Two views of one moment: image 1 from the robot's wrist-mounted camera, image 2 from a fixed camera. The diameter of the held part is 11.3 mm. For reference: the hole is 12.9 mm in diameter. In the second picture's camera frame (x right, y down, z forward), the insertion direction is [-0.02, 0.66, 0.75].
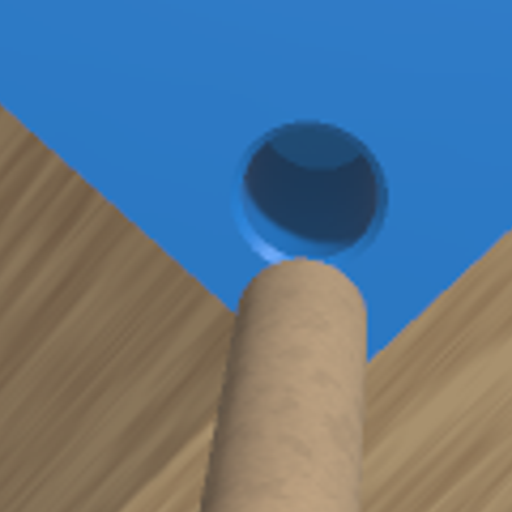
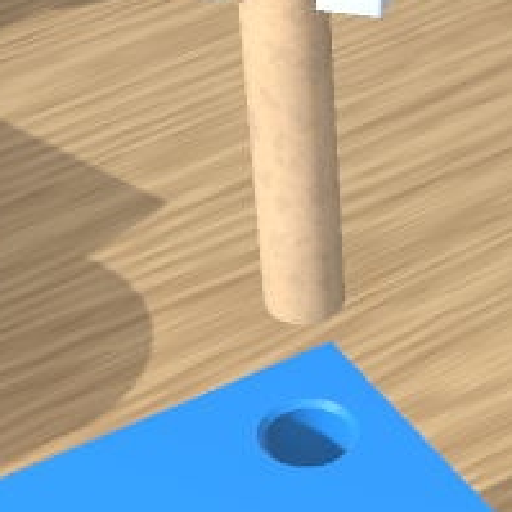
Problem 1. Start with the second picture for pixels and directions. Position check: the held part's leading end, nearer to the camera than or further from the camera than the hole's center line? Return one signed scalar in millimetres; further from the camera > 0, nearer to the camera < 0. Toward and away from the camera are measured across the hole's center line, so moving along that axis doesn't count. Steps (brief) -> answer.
The second picture: tip at (304,298), hole at (307,432)
The first picture: tip at (301,320), hole at (309,198)
Let g be the gap along the axis, d the offset away from the second picture's camera, and s the offset to the right in the second picture
s ≈ 0.8 mm
In the second picture it looks 18.6 mm out along the axis: 0.74 g + 0.67 d = 18.6
In the first picture it looks 10.4 mm out along the axis: 0.33 g + 0.86 d + 0.39 s = 10.4
Solving: g = 22.2 mm, d = 3.2 mm
Final answer: 3.2
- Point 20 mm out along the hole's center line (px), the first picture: (299,274)
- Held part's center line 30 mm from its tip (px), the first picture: (284,477)
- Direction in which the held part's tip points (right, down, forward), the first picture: [0.01, -0.46, 0.89]
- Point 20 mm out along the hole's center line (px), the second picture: (300,325)
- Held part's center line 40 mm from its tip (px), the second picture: (287,48)
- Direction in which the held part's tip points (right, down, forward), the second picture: [-0.02, 0.66, 0.75]
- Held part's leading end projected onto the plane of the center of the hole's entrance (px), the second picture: (312,416)
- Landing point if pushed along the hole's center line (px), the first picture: (311,232)
